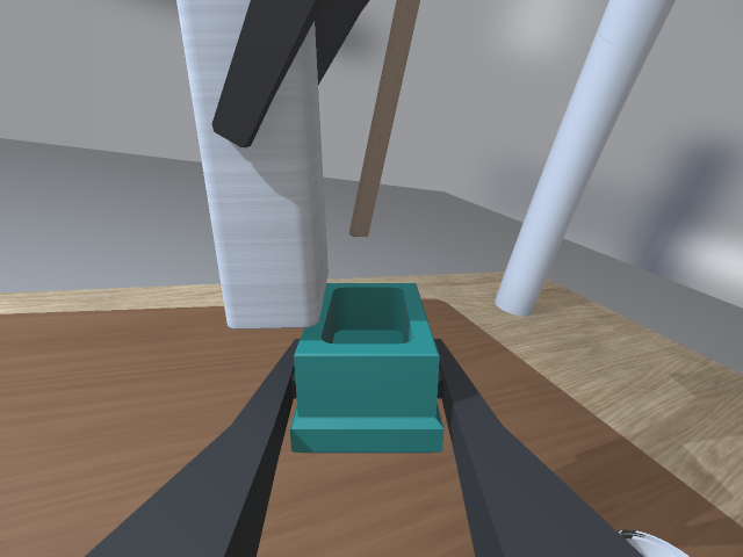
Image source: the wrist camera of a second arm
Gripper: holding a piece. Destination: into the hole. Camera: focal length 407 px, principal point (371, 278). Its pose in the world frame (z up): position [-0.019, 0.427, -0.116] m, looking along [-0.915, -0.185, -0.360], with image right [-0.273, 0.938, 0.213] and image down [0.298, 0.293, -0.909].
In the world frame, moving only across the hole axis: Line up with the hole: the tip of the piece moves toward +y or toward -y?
+y
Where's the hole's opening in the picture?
(367, 310)
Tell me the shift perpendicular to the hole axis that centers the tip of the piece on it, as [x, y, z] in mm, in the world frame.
[-6.0, 18.6, 4.2]
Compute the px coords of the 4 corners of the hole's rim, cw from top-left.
(334, 287), (402, 287), (414, 343), (319, 343)
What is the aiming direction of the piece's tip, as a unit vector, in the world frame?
[-0.05, 0.22, -0.97]
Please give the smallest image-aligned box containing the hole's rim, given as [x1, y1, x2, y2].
[319, 287, 414, 343]
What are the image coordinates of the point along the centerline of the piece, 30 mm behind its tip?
(272, 168)
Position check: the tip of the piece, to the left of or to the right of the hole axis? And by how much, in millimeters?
left, 19.9 mm
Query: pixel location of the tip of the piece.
(285, 296)
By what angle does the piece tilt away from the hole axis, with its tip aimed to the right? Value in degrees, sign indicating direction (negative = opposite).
1
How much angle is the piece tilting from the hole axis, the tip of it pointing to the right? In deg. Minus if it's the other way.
1
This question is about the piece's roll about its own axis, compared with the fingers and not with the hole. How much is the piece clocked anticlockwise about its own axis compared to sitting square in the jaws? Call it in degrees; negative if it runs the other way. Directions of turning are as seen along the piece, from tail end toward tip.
0
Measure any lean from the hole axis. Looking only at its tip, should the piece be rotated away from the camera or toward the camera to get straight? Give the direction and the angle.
Toward the camera, 3°
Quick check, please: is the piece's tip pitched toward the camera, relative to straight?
No
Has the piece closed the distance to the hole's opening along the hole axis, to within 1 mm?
no
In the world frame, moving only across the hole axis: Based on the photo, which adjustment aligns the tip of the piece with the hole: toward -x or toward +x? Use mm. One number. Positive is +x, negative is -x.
-6.0
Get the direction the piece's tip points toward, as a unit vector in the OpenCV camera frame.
[0.01, 0.93, 0.36]
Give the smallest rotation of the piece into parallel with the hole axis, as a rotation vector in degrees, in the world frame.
[0, -3, -1]
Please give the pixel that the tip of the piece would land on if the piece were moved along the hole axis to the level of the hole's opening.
(286, 311)
